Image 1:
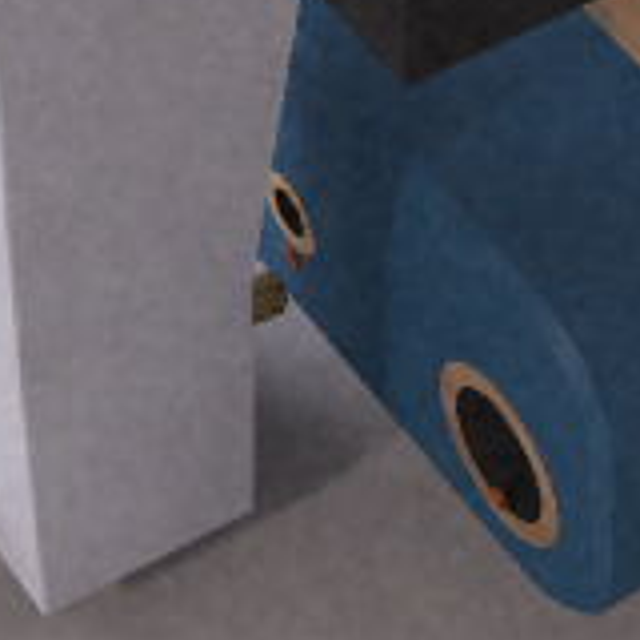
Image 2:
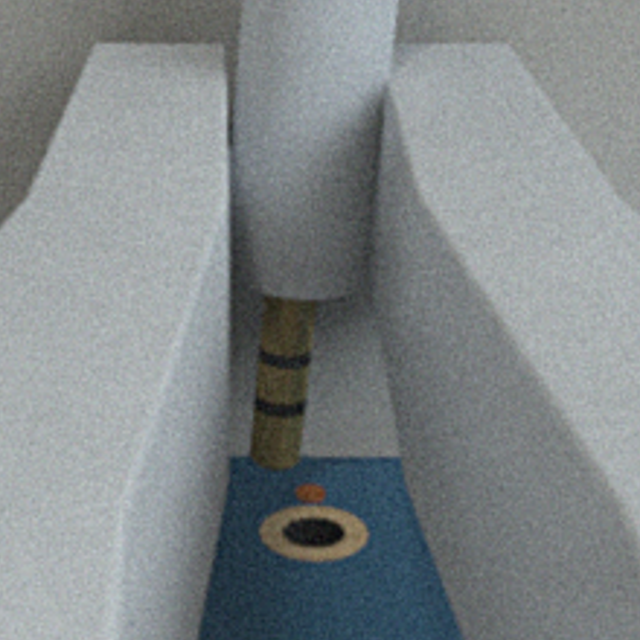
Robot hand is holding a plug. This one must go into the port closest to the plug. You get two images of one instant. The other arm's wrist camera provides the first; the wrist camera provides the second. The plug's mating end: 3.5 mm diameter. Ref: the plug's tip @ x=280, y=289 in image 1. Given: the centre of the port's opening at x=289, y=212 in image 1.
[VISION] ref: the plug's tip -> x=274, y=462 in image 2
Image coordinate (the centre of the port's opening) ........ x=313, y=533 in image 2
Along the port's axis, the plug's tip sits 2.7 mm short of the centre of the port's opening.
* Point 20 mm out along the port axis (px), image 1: x=56, y=329
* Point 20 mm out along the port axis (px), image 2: x=319, y=250
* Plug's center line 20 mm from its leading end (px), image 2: x=301, y=184
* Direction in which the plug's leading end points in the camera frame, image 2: [-0.08, 0.95, 0.29]
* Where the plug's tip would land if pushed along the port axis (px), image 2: x=273, y=498
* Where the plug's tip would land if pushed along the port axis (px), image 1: x=310, y=273
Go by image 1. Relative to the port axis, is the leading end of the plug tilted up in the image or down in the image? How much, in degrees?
3° down
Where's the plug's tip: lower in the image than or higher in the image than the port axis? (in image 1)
Lower
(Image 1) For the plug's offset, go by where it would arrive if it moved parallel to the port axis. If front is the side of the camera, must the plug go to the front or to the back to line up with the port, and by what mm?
To the front, 2 mm.
